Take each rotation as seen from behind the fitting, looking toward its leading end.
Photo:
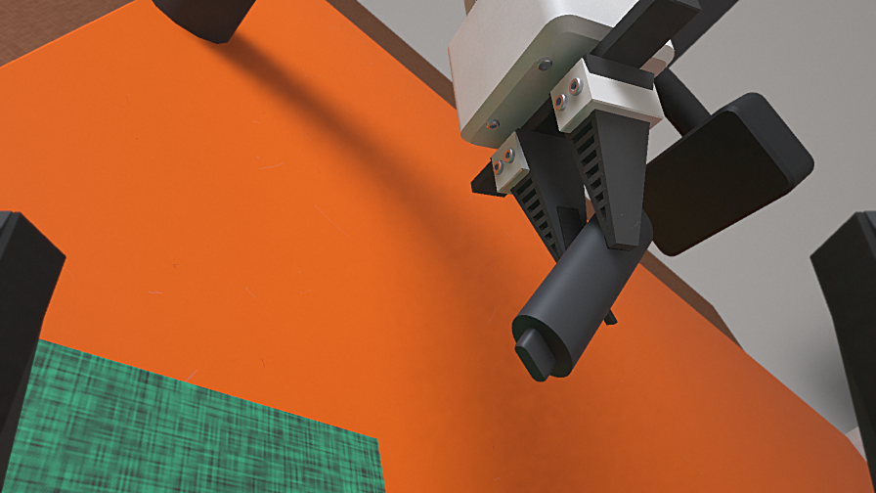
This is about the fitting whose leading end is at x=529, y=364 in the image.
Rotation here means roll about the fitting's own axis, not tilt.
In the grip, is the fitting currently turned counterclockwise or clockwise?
Counterclockwise
